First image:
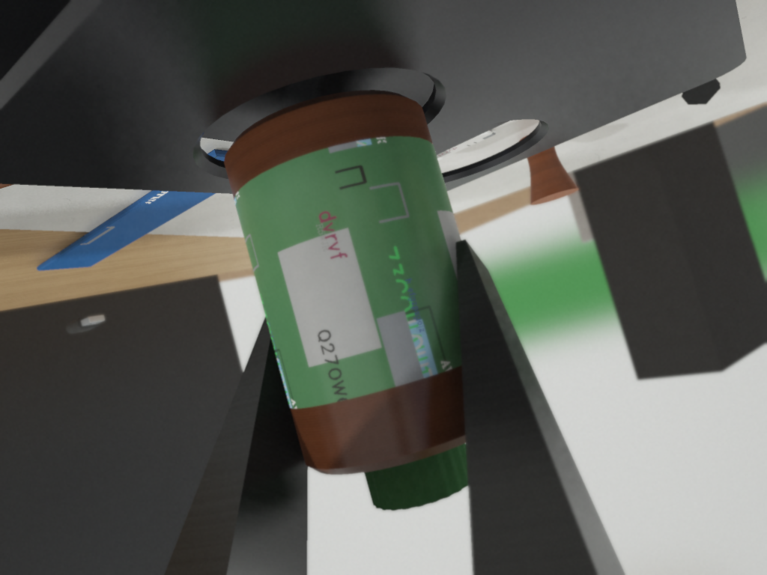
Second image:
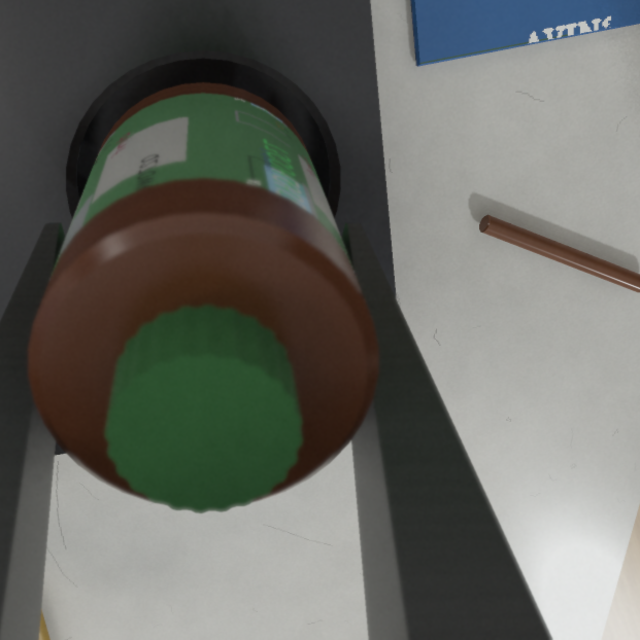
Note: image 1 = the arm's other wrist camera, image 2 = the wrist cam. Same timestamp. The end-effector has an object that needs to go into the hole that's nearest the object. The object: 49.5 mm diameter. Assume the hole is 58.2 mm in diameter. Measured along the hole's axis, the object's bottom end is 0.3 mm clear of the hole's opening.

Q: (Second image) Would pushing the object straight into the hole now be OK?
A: Yes. It's lined up and straight, so slide it straight in.
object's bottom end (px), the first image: [323, 135]
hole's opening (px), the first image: [323, 134]
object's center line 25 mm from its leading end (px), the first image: [351, 232]
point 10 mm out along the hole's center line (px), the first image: [334, 172]
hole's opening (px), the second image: [203, 189]
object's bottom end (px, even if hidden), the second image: [203, 189]
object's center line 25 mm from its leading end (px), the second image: [203, 234]
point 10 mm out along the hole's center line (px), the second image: [203, 205]
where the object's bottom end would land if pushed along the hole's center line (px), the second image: [203, 188]
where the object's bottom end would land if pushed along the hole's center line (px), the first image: [323, 134]
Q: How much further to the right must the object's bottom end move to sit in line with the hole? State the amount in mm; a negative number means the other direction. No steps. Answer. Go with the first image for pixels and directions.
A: 0
